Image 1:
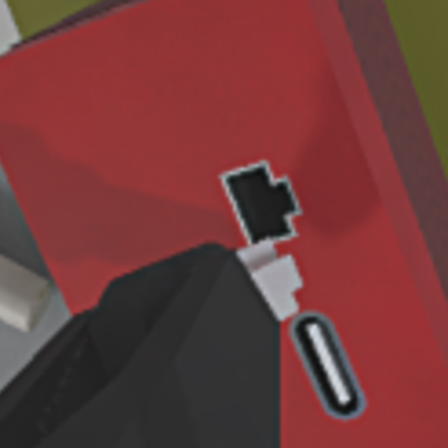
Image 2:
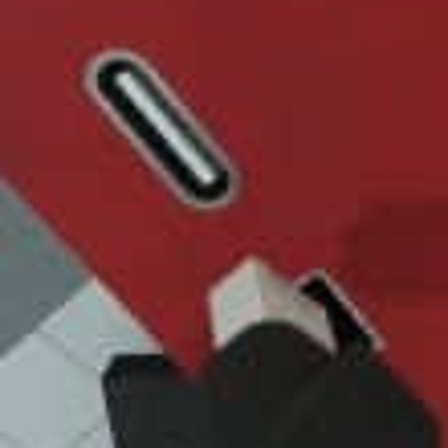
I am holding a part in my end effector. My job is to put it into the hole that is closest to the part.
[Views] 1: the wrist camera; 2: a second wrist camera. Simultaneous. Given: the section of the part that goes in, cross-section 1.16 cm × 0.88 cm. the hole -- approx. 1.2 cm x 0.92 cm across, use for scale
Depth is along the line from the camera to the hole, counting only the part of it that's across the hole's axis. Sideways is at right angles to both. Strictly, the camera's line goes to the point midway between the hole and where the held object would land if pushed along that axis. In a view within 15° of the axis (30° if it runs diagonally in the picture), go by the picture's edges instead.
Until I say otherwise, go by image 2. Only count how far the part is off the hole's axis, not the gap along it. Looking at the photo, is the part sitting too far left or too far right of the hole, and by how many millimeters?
Too far left, 7 mm
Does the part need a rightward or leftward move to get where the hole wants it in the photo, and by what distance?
Rightward, 7 mm
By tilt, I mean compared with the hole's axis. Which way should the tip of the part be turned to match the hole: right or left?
Right
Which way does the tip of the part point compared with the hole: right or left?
Left
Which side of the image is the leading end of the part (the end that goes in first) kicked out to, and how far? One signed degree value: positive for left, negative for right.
18°
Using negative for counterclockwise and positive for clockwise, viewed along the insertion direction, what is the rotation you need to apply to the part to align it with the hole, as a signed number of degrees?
+6°
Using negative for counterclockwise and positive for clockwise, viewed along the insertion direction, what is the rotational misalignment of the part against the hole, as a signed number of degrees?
-6°
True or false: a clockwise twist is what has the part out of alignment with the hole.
False
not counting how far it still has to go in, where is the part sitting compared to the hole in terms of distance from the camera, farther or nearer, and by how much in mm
nearer, 6 mm
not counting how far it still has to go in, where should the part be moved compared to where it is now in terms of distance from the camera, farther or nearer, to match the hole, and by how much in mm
farther, 6 mm
